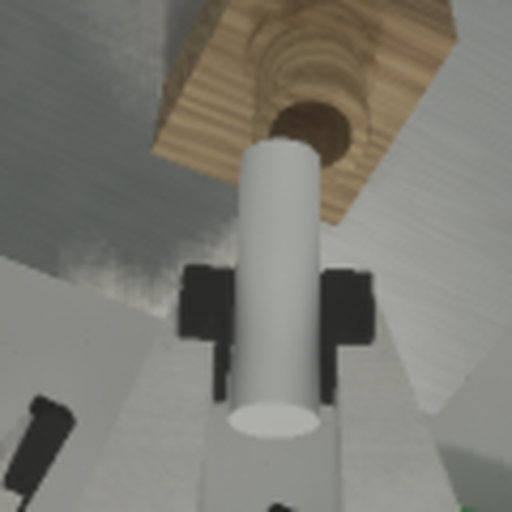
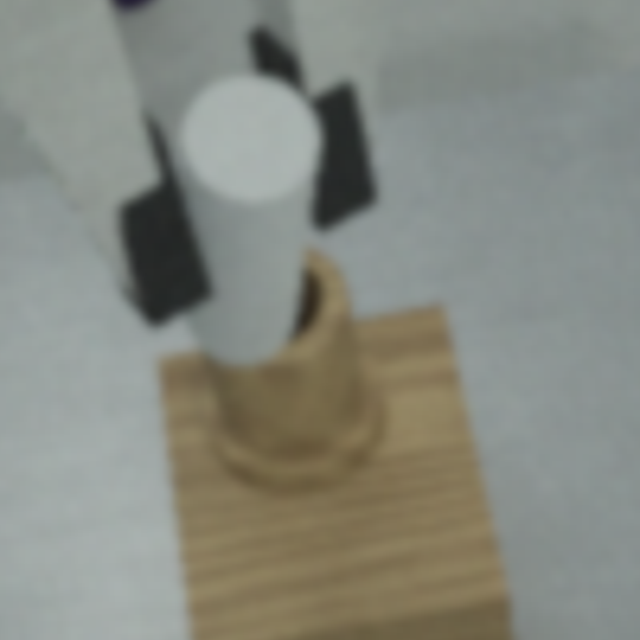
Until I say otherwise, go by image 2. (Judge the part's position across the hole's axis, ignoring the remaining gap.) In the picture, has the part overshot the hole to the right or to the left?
It has overshot to the left.

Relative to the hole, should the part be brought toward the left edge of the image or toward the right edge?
It should be brought toward the right edge.

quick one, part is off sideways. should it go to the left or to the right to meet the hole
to the right

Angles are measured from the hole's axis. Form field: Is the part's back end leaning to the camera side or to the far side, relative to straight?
The back end leans 19° to the camera side.

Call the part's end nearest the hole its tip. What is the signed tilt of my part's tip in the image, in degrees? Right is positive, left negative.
-7°

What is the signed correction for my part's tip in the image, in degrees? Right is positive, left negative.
7°

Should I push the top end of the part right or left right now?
Left

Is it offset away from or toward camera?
Toward
